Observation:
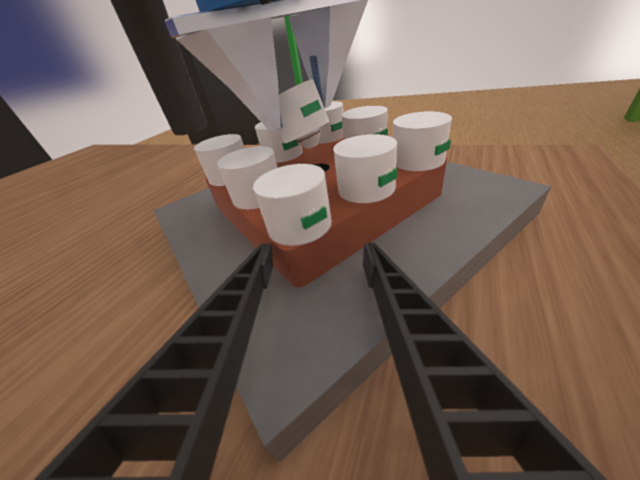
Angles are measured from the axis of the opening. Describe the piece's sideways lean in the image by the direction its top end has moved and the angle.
Left, 15.1°
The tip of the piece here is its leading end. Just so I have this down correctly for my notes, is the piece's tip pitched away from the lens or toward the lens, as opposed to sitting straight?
Toward
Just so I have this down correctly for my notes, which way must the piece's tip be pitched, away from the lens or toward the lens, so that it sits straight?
Away
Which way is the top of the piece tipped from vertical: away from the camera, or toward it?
away
